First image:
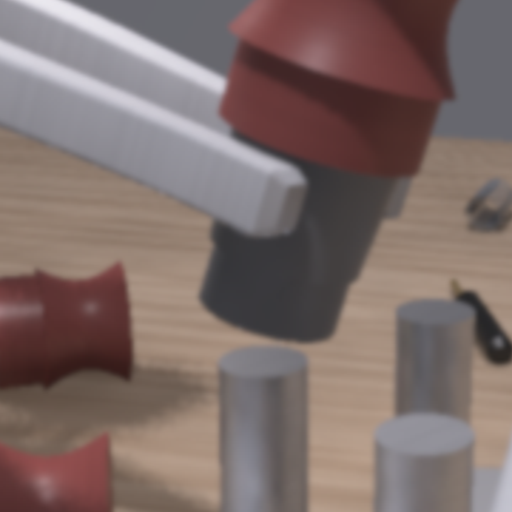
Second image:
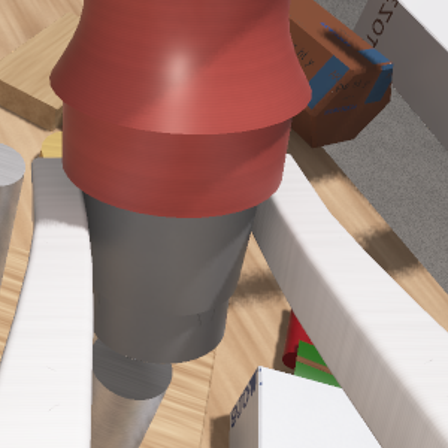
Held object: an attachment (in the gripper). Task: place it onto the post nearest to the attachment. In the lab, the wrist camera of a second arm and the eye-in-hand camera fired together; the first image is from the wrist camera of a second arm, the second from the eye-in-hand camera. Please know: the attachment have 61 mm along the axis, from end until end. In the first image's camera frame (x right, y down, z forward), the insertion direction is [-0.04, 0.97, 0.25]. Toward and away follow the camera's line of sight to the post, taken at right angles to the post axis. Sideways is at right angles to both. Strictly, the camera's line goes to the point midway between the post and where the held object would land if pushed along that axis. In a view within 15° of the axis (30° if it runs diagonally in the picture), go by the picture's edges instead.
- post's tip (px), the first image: (263, 360)
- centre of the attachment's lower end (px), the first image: (267, 314)
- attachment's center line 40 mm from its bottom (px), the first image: (346, 57)
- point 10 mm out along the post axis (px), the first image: (262, 298)
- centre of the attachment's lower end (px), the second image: (156, 320)
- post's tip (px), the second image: (131, 363)
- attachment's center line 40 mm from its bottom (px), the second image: (178, 75)
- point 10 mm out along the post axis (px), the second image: (147, 324)
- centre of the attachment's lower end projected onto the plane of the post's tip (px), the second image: (142, 352)
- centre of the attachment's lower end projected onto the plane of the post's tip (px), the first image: (267, 368)
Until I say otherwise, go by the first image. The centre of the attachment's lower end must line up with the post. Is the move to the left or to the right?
left
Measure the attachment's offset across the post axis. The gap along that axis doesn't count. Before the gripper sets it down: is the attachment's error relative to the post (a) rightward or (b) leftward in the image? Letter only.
a
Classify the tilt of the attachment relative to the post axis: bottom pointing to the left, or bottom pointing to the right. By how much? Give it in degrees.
left, 16.3 degrees
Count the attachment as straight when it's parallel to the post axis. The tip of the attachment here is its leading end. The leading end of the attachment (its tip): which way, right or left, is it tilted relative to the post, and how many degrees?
Left, 16.3°
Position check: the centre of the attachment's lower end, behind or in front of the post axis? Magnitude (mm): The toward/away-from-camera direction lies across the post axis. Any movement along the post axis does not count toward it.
in front, 3.1 mm
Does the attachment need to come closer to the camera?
No.
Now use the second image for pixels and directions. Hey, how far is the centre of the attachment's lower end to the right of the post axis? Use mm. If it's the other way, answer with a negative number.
+1.0
